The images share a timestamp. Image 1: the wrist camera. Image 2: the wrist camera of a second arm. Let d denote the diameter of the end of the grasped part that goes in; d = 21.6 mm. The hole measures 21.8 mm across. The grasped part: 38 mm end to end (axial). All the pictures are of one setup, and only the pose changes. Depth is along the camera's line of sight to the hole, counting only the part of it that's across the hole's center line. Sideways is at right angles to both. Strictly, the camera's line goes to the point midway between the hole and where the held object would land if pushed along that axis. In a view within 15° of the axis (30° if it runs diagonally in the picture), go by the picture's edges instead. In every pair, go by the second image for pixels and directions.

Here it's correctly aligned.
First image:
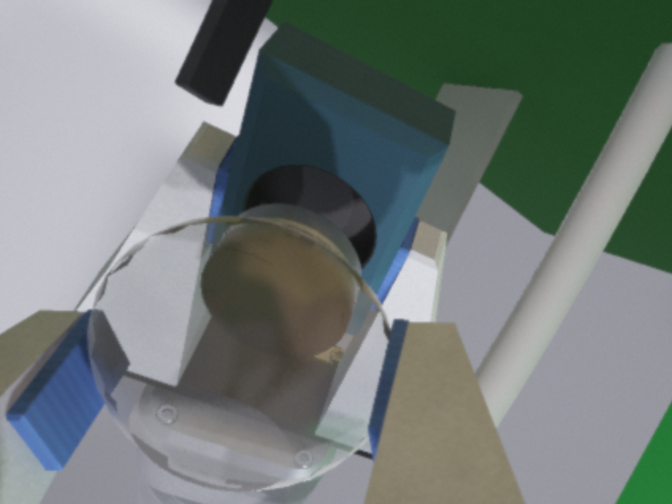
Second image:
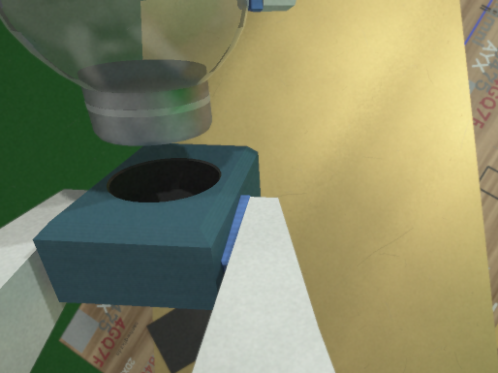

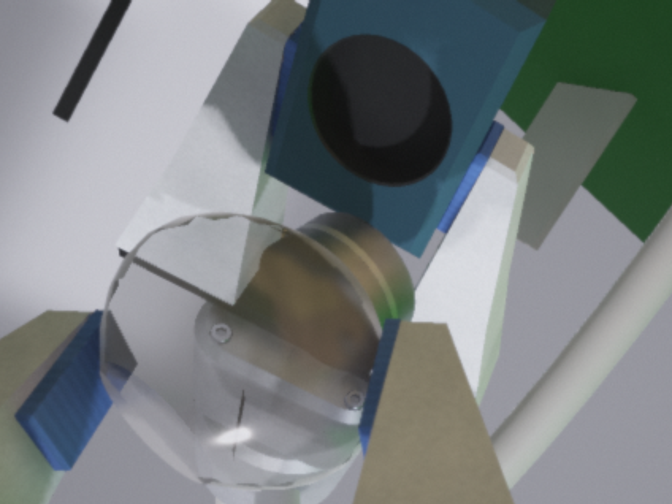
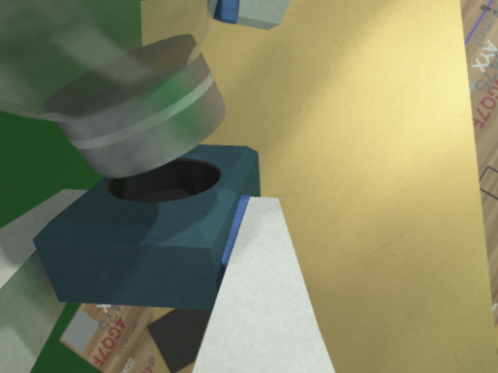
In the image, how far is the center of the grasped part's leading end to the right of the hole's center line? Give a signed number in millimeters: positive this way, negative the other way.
0.8
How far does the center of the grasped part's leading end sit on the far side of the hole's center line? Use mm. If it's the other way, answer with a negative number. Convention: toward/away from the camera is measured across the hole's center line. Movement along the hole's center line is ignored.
-18.8
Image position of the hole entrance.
(165, 177)
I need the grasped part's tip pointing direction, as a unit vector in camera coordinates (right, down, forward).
[0.31, 0.72, 0.62]

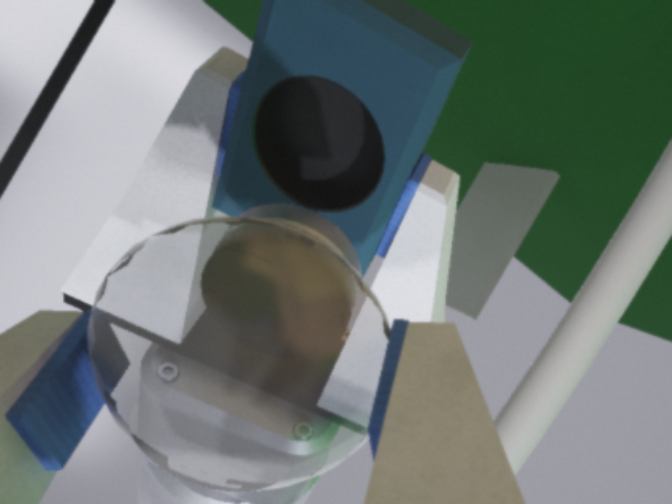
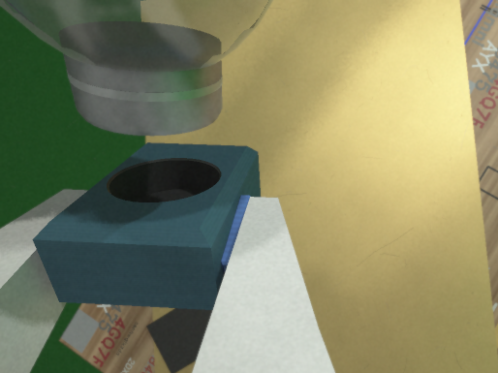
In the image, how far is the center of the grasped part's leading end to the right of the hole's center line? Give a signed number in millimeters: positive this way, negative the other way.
0.2
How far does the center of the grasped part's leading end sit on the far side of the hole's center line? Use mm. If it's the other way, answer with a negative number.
-12.4
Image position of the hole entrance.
(165, 177)
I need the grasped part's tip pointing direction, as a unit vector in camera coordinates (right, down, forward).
[-0.12, 0.80, 0.59]

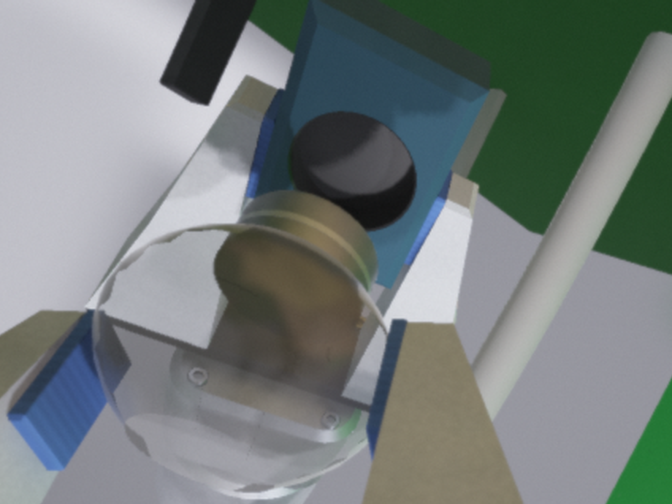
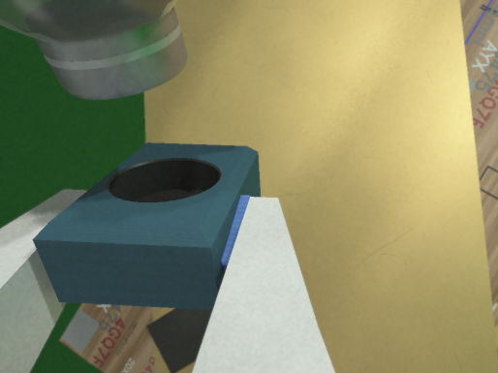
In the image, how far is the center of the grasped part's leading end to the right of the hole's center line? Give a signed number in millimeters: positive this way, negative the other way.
-2.8
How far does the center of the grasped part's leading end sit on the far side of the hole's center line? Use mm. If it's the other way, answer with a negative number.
-0.9
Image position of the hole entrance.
(165, 177)
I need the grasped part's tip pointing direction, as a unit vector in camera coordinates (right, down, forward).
[0.09, 0.69, 0.72]
